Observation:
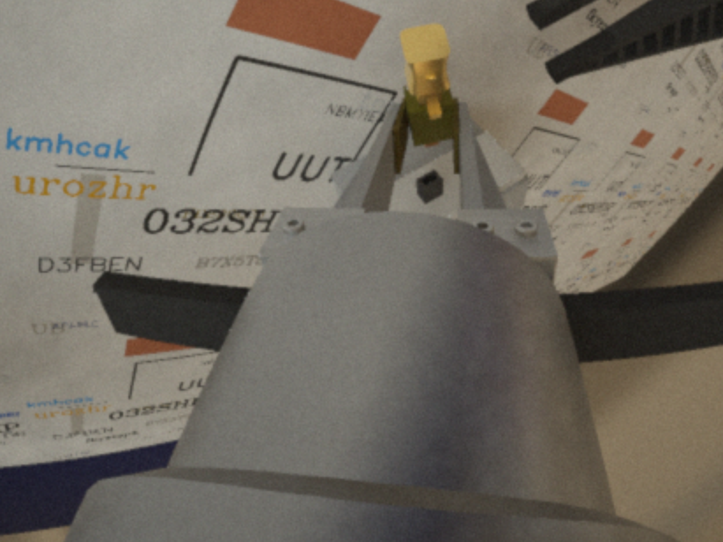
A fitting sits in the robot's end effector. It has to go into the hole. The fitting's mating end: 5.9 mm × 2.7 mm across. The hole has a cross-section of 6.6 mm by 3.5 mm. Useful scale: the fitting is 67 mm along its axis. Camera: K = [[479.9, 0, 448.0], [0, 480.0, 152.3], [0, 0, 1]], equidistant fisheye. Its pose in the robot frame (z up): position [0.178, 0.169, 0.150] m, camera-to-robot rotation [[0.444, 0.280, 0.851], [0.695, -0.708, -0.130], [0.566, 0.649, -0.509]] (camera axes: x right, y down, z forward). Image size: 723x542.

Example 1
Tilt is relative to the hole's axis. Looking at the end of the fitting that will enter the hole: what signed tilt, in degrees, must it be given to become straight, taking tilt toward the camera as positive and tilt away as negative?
13°

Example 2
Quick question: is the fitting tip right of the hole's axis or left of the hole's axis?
Right

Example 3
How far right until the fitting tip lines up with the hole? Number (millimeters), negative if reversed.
-1.9
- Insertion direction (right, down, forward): [0.01, 0.61, 0.79]

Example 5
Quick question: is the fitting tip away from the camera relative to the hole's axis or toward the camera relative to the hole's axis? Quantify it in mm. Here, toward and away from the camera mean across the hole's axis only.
Away, 1.0 mm

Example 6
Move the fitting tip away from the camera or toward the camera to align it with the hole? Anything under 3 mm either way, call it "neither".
neither
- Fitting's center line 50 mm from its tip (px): x=426, y=75
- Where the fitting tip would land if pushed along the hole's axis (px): x=433, y=176
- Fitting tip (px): x=431, y=143

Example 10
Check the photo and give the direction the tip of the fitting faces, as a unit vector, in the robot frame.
[0.89, -0.41, -0.19]

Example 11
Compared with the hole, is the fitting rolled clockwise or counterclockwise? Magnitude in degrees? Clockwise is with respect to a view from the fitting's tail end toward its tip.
Can't tell exactly from this view: somewhere between 26° clockwise and 12° counterclockwise. A closer look or another angle would help.

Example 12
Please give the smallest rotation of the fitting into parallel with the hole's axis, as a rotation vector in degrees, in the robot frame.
[-6, -9, -7]
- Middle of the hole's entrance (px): x=429, y=178

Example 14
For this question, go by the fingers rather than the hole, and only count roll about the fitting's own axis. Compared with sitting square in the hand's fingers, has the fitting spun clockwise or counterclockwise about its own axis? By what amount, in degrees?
Unclear from this view: probably between 6° clockwise and 32° counterclockwise. A closer look or another angle would help.
